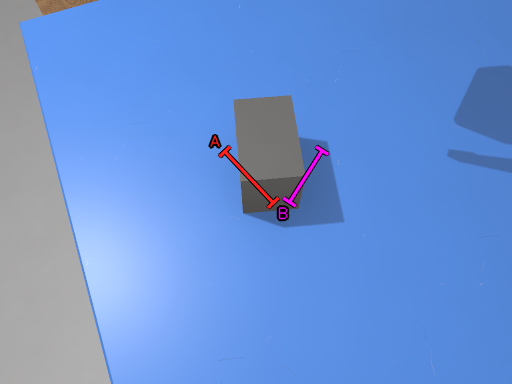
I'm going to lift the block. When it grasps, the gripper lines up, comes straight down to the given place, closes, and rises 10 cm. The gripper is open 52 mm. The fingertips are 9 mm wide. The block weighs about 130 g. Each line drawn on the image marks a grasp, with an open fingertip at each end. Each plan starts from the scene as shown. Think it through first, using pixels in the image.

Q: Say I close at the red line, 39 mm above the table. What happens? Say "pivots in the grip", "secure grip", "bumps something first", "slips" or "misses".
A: Open fingertips: [224, 151] and [273, 202]
Way in: clear.
The fingers overlap it by 11 mm from their tips.
They meet a corner or a slope.
That's too steep for friction to hold.
Answer: slips

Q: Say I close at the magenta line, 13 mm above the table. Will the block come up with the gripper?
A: Open fingertips: [289, 202] and [322, 150]
Way in: a finger hits the block at [292, 177].
Answer: No
